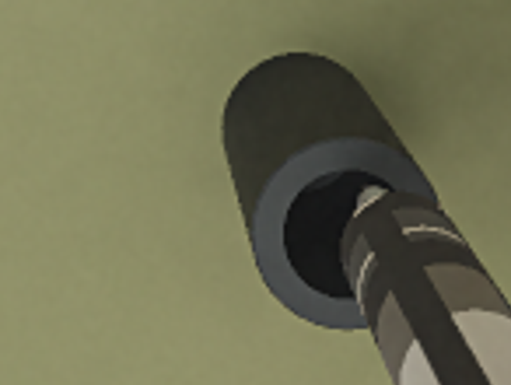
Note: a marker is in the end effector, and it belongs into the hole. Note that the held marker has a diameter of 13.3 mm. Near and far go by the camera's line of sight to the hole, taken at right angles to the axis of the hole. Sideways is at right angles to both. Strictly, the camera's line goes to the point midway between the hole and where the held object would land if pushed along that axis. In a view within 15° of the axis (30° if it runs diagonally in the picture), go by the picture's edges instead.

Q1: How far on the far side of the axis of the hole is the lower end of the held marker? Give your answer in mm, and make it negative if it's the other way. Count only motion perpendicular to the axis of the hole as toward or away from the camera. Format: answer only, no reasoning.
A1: -4.9
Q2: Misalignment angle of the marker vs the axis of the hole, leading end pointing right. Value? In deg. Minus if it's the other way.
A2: 0.0
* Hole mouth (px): [348, 234]
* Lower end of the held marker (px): [366, 189]
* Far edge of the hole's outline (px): [378, 292]
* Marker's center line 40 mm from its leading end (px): [450, 340]
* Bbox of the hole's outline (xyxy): [283, 169, 413, 299]
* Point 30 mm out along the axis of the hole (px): [402, 347]
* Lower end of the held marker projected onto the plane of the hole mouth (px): [363, 183]
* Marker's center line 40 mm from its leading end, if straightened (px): [450, 340]
